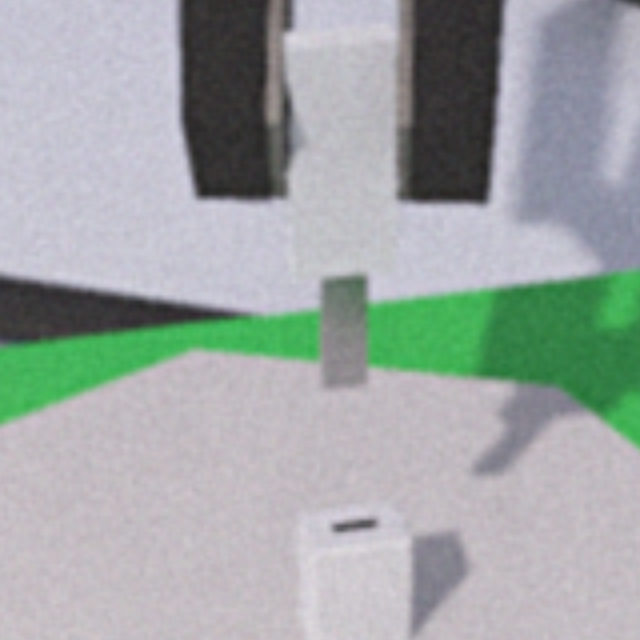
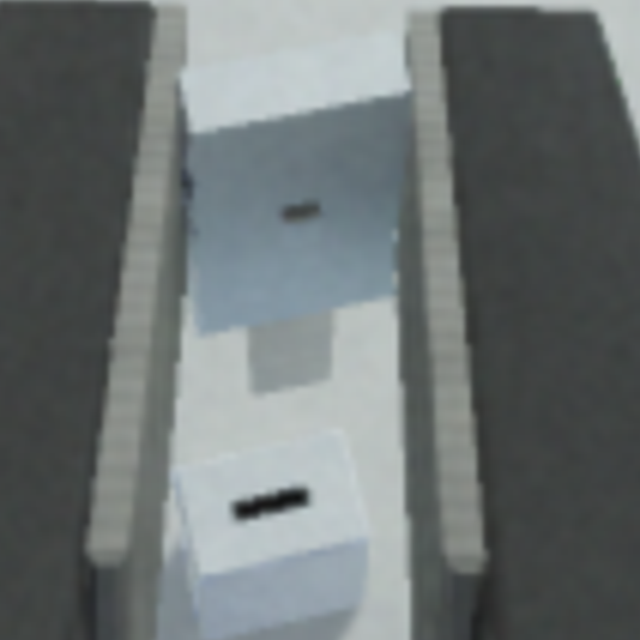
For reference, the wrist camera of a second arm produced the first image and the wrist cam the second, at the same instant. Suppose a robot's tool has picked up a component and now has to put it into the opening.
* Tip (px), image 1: [344, 385]
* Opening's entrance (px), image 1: [355, 525]
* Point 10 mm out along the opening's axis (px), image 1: [355, 447]
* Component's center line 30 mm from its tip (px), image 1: [341, 101]
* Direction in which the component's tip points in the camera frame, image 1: [-0.02, 0.68, 0.73]
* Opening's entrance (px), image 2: [271, 503]
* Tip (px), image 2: [288, 381]
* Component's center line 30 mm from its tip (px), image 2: [293, 143]
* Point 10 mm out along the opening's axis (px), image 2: [270, 452]
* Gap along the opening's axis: 18.4 mm
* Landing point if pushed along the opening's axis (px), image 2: [288, 482]
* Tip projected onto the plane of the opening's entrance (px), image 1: [344, 533]
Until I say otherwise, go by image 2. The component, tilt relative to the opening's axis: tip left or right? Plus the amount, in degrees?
0°
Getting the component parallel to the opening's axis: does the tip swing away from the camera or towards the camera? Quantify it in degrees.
Away, 1°
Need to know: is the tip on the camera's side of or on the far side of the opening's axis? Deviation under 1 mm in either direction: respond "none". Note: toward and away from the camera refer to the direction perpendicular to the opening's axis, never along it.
Far side
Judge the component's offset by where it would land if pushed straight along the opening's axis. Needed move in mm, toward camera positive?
1.3 mm
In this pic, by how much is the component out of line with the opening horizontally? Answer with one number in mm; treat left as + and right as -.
-1.1 mm
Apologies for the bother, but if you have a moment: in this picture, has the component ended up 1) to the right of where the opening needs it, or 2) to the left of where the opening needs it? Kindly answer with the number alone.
1
